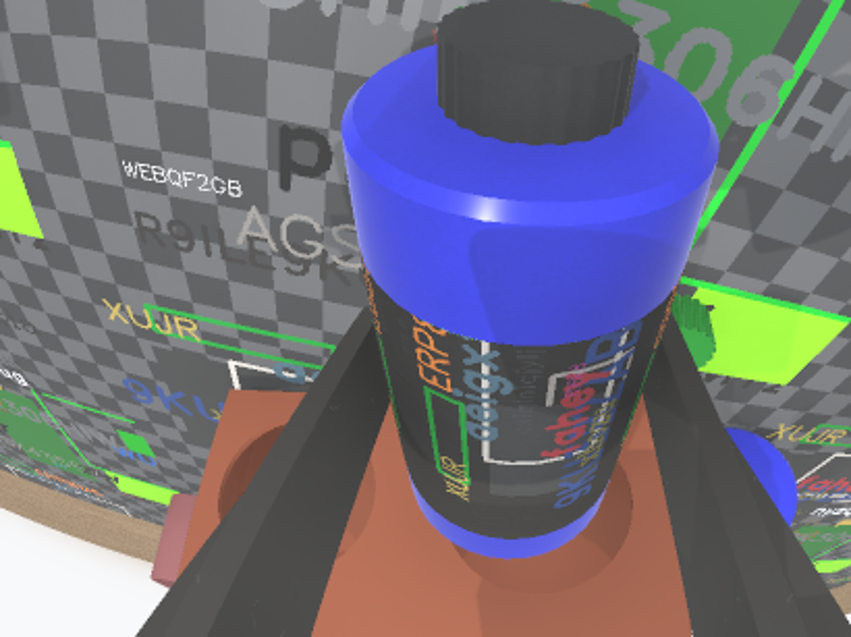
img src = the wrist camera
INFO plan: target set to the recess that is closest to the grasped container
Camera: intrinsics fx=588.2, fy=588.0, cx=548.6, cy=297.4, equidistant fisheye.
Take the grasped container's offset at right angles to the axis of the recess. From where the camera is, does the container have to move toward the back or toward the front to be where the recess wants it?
front
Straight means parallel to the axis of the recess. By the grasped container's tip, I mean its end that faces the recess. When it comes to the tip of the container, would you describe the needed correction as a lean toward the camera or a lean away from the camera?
Away
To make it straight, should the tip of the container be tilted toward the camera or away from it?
The tip should be tilted 2° away from the camera.
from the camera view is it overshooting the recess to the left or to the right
to the left
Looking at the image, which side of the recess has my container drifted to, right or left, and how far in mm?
Left, 7.6 mm
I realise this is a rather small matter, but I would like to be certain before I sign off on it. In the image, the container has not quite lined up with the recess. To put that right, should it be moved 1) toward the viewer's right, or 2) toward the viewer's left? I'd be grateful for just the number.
1
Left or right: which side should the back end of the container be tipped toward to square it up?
Left
